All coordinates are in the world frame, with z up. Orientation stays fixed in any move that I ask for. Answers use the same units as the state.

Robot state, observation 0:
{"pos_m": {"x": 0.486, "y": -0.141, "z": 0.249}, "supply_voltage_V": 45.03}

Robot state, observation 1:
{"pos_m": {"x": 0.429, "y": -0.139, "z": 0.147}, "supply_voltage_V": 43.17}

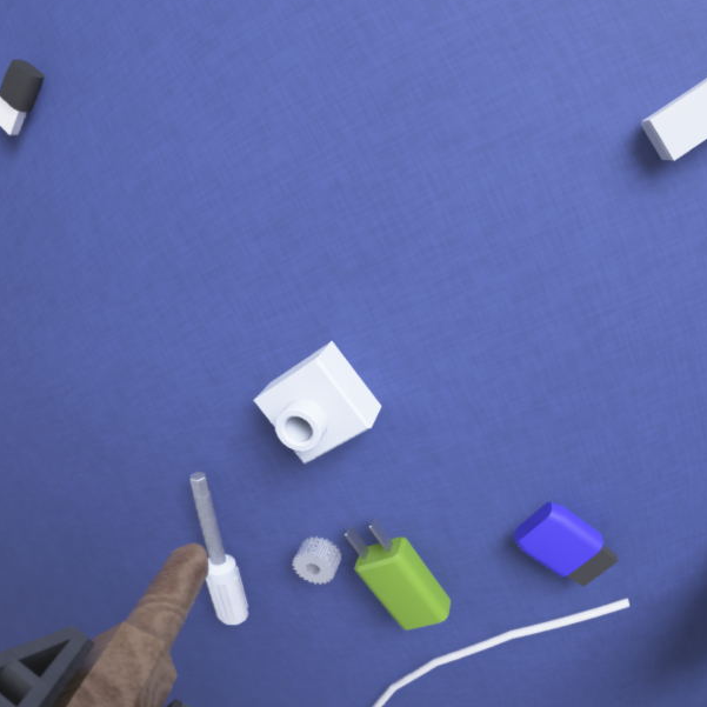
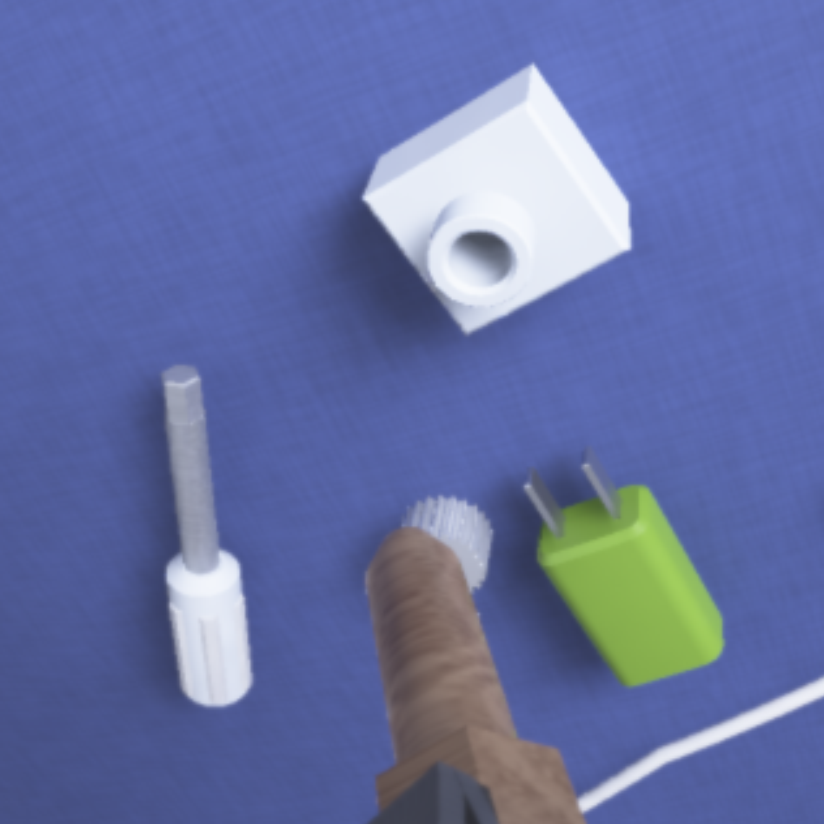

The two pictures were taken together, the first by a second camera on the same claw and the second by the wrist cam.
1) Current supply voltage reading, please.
43.17 V

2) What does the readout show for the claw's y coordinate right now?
-0.139 m
